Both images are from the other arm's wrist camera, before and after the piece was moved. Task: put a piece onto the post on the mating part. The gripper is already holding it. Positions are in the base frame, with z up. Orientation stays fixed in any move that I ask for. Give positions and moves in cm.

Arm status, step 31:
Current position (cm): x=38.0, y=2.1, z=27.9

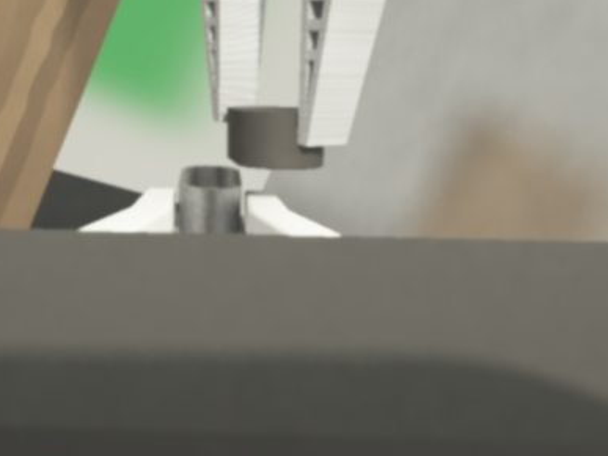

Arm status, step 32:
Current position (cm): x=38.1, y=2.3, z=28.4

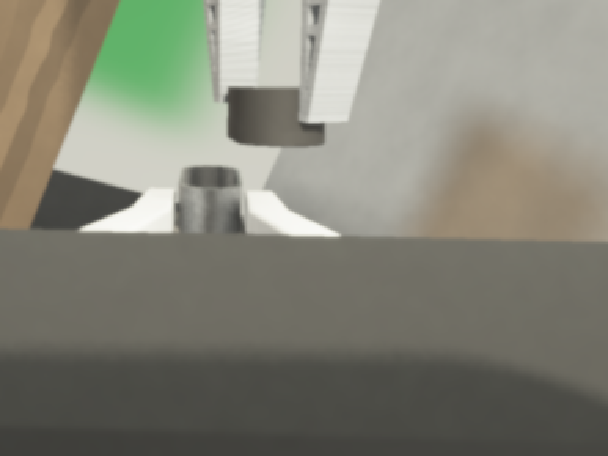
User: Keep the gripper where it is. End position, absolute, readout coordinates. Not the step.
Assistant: x=38.1, y=2.3, z=28.4
